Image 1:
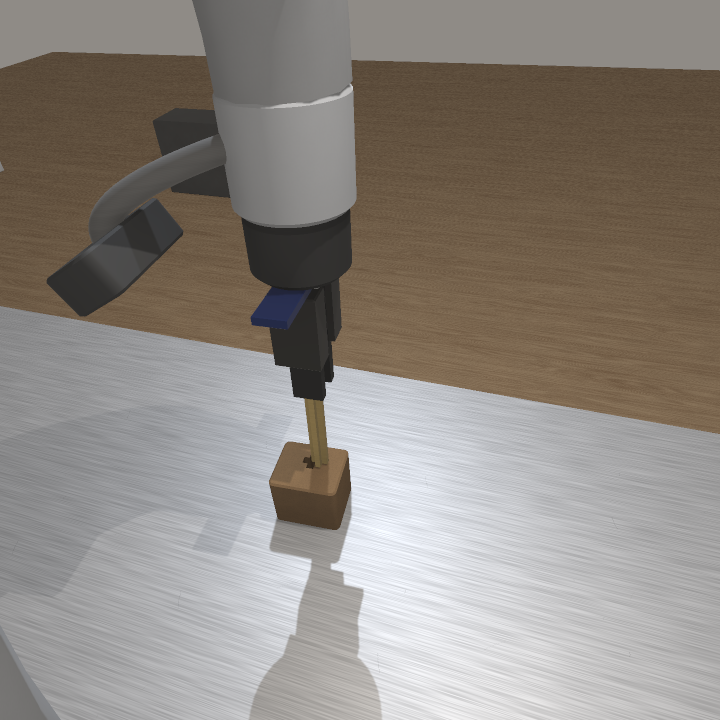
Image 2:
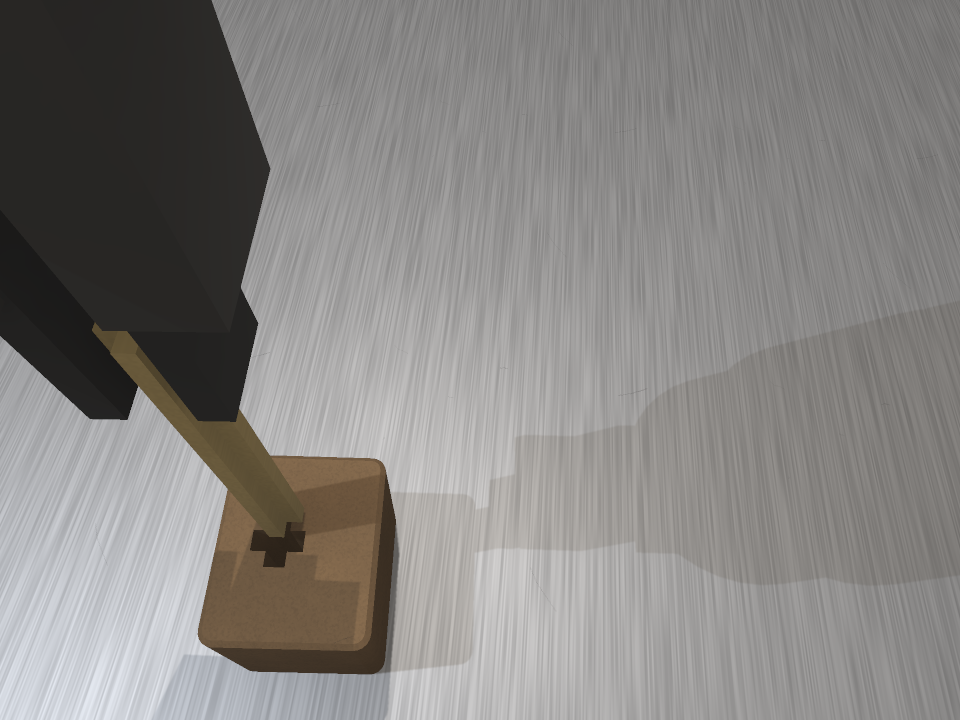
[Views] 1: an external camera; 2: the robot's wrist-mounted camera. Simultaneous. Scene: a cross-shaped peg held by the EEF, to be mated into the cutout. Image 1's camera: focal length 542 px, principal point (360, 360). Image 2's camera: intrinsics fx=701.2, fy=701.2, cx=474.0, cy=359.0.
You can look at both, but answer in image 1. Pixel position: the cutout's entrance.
(312, 461)

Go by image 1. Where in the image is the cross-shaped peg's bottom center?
(320, 461)

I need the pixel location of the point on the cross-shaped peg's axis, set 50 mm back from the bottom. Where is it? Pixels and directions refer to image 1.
(315, 414)

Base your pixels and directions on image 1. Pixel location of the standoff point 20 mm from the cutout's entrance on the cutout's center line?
(309, 444)

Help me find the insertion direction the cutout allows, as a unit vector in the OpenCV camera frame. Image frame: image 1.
[0.04, 0.76, 0.65]

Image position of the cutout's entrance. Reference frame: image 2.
(278, 540)

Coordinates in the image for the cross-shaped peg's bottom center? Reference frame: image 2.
(280, 514)

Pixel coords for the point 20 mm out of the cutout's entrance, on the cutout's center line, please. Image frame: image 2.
(261, 517)

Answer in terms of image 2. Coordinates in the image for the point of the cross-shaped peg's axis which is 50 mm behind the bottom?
(223, 438)

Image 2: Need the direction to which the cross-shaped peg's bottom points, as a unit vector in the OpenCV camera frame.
[0.01, 0.52, 0.85]

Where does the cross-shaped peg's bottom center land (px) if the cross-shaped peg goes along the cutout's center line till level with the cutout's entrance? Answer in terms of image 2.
(282, 516)

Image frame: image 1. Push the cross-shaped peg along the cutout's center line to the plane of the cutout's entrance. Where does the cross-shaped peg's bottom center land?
(320, 462)

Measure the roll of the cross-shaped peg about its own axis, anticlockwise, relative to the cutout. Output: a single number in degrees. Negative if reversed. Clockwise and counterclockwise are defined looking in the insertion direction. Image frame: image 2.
0

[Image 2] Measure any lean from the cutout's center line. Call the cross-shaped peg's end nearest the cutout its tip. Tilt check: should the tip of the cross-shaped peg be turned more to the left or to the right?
left

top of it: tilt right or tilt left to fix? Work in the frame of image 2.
right

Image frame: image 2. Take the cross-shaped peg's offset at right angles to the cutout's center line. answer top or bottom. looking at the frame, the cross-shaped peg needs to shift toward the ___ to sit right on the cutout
bottom

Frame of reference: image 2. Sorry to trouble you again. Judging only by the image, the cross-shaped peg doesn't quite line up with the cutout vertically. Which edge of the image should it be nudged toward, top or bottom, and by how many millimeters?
Bottom, 6.8 mm
